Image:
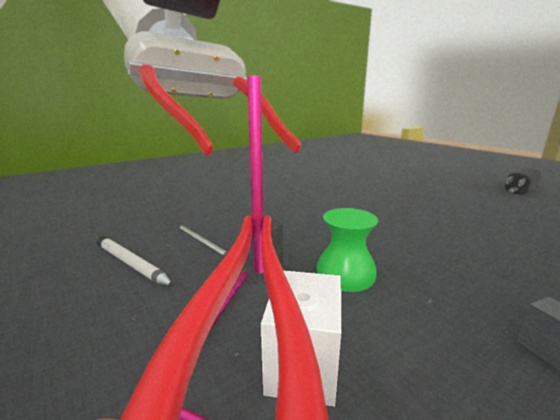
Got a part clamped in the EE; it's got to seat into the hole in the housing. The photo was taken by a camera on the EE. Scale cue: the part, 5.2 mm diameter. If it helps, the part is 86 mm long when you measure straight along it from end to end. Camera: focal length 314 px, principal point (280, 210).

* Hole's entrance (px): (303, 296)
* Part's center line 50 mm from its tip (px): (256, 170)
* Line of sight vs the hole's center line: 53 deg
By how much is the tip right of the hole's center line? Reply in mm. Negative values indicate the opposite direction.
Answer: -20
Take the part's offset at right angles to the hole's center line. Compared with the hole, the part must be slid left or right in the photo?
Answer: Right
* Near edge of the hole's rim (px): (303, 301)
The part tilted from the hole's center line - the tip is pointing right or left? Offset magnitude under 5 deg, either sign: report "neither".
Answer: neither
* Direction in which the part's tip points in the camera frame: [0.00, 0.92, 0.40]
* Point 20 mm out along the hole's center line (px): (304, 256)
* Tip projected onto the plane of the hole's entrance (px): (259, 273)
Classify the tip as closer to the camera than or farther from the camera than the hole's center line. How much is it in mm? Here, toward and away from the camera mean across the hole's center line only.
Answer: Farther, 19 mm
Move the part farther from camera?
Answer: No
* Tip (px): (259, 269)
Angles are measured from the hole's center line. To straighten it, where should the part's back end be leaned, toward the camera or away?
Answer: It should be leaned away from the camera.
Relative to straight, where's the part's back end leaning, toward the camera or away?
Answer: It's leaning toward the camera.
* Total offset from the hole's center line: 27 mm
